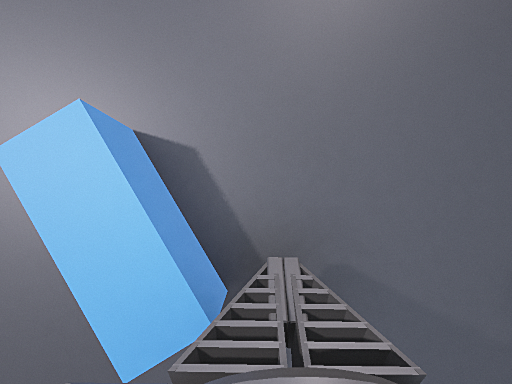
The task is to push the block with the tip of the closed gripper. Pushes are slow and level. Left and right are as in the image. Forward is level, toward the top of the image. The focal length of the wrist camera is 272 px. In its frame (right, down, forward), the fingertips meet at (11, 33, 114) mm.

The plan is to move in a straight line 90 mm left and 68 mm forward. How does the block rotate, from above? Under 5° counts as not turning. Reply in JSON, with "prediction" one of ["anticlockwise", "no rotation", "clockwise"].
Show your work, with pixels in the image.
The push goes from (281, 270) to (73, 112).
In the image, it goes mostly left.
The center of mass is at (128, 232). Projected to the push's height, it's at (114, 235).
The push's line passes above the center of mass.
Pushing left, above the center of mass, turns it counterclockwise.
Answer: {"prediction": "anticlockwise"}

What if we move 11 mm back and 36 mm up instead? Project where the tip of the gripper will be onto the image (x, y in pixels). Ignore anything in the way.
(292, 341)

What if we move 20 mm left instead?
(234, 270)
